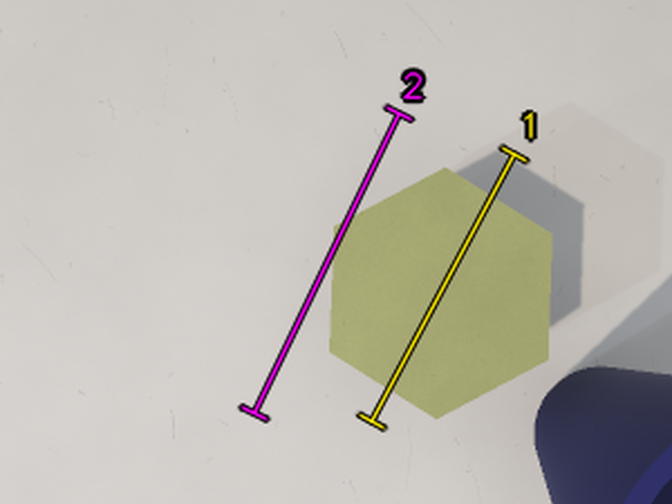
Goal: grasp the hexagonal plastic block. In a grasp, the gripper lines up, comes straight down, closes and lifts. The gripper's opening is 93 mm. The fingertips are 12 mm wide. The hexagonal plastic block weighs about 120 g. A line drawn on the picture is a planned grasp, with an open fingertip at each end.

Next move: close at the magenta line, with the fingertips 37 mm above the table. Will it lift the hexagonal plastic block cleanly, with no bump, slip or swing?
No.
